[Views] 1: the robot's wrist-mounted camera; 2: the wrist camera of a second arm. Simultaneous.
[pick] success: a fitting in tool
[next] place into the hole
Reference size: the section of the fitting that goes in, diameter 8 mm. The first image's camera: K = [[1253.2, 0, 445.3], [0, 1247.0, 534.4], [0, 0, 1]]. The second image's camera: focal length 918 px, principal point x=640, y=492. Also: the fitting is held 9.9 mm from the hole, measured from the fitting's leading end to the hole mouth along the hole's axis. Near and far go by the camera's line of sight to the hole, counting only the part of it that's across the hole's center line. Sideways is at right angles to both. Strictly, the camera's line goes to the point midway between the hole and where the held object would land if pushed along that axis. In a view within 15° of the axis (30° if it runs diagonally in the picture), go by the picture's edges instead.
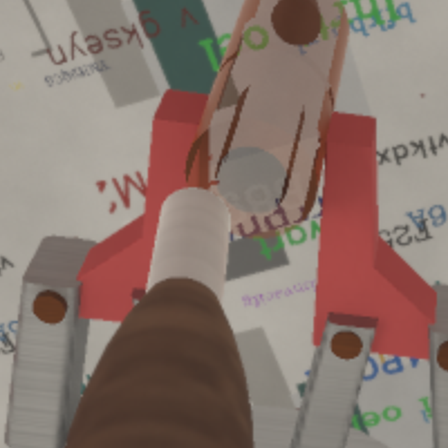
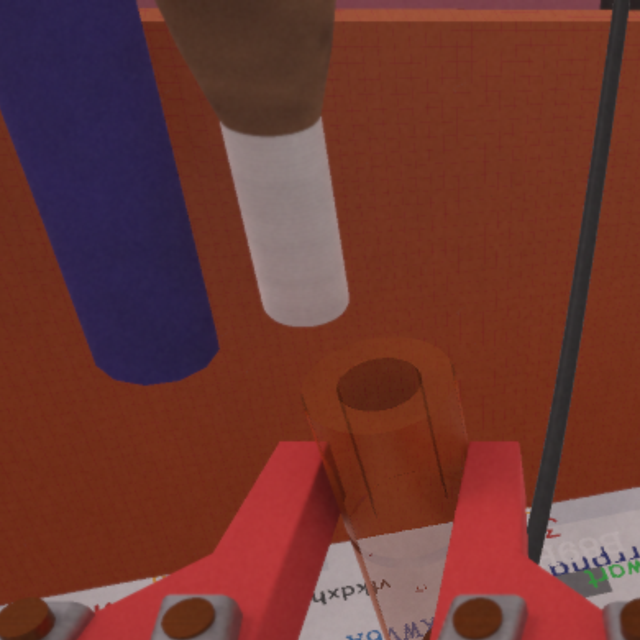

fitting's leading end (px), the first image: x=196, y=217
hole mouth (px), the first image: x=251, y=180
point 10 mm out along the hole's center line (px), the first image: x=239, y=223
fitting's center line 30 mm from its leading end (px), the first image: x=173, y=375
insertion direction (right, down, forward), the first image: [0.03, -0.70, 0.71]
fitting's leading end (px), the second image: x=307, y=303
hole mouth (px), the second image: x=379, y=382
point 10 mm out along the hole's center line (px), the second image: x=358, y=303
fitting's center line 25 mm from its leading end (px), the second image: x=255, y=36
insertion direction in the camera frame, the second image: [0.00, 0.69, 0.72]
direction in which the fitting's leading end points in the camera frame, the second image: [-0.10, 0.69, 0.71]
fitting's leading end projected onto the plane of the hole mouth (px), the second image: x=331, y=382
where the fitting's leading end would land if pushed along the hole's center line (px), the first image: x=210, y=175

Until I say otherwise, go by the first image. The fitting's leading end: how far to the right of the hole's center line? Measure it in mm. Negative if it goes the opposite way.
-4.9

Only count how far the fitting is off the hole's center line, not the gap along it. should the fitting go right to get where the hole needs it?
yes

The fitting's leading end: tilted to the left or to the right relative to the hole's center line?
left

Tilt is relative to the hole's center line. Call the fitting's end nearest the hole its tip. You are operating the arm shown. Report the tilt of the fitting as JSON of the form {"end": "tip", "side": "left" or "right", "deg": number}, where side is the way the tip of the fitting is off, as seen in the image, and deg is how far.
{"end": "tip", "side": "left", "deg": 5}

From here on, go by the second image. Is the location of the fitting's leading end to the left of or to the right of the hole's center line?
left
